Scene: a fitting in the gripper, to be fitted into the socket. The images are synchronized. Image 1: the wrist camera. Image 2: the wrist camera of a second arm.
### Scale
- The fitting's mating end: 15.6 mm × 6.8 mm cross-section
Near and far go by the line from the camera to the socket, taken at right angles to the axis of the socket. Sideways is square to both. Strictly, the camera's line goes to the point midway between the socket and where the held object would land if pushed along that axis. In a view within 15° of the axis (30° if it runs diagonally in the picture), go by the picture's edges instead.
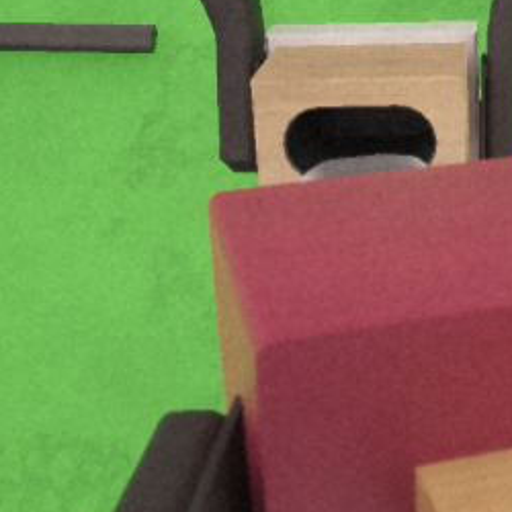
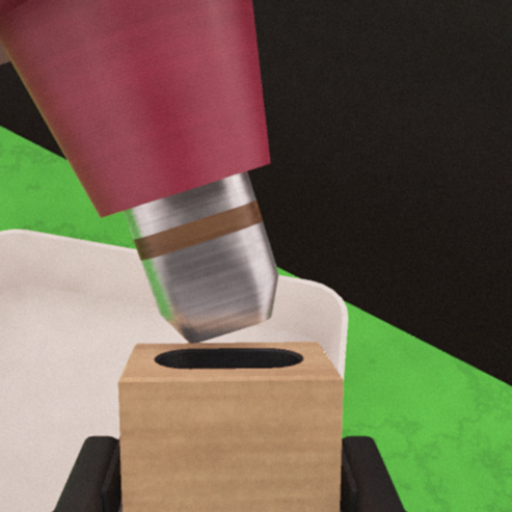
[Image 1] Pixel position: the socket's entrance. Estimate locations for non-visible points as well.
x=360, y=143
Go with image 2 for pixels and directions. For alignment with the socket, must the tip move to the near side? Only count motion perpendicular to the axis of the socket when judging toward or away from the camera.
yes
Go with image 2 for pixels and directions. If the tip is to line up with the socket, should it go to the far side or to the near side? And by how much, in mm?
3.2 mm to the near side
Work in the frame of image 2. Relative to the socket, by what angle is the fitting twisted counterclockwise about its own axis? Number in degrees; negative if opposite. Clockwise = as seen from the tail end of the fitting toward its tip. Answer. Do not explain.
0
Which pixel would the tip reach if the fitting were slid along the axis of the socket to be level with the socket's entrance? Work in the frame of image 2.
x=230, y=351
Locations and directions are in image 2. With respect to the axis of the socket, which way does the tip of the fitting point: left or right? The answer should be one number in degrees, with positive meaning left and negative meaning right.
-17
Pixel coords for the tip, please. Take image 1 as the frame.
x=357, y=176
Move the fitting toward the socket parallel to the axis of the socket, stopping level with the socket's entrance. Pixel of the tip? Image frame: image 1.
x=359, y=169
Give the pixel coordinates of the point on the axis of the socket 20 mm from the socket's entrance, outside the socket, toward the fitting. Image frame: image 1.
x=340, y=199
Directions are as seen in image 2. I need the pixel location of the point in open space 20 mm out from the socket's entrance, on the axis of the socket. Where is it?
x=228, y=190
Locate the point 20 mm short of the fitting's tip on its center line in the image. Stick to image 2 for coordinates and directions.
x=179, y=173
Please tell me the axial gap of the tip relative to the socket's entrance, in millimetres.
2.9
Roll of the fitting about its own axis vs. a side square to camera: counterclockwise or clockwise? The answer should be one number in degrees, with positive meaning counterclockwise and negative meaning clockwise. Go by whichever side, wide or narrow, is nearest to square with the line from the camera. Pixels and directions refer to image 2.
-2
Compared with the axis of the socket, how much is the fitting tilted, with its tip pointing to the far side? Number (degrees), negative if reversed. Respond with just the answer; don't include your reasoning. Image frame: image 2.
0
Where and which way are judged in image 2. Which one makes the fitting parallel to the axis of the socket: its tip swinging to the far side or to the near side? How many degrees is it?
0°
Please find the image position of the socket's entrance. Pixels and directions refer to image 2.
x=229, y=357
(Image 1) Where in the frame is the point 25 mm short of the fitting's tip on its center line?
x=408, y=250
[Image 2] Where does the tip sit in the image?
x=230, y=328
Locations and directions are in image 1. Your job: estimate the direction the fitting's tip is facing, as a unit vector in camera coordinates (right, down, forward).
[-0.33, -0.27, 0.91]
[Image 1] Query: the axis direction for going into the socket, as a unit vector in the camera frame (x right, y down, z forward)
[-0.03, -0.28, 0.96]
